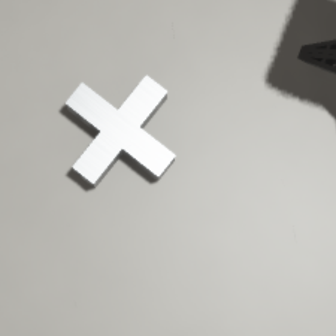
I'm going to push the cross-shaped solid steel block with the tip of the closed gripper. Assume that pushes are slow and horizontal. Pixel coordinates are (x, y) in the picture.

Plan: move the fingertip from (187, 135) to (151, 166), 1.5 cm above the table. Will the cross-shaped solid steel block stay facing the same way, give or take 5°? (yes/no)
no
